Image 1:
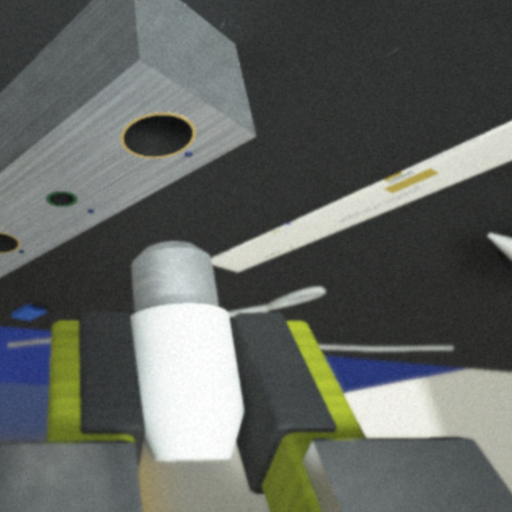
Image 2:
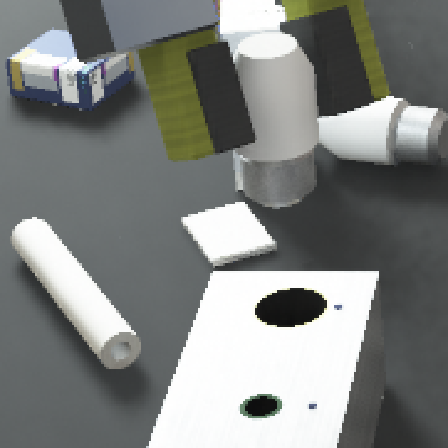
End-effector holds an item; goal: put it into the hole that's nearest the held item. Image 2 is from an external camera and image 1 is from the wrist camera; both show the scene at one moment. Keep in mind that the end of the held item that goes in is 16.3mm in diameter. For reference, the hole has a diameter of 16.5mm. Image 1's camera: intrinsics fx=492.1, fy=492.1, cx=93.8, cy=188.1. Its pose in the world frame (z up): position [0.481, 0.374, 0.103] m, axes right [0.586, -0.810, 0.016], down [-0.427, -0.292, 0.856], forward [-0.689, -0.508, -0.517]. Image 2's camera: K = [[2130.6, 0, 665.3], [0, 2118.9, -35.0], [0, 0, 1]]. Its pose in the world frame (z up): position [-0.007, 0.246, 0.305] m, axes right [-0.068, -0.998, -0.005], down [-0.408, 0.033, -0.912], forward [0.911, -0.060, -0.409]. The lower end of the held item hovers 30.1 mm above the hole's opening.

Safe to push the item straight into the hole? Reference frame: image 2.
Yes. It's lined up and straight, so guide it straight in.
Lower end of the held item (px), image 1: (170, 252)
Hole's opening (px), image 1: (157, 136)
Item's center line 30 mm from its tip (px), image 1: (186, 410)
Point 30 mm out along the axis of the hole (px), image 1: (169, 252)
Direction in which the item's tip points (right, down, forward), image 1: [-0.02, -0.86, 0.52]
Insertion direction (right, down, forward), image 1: [-0.02, -0.86, 0.52]
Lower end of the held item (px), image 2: (280, 194)
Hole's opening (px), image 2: (290, 307)
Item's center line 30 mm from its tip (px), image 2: (270, 76)
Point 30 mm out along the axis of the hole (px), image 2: (280, 195)
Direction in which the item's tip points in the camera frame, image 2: [0.00, 0.91, 0.41]
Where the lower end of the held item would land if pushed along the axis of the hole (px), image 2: (290, 307)
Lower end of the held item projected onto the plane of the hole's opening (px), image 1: (158, 136)
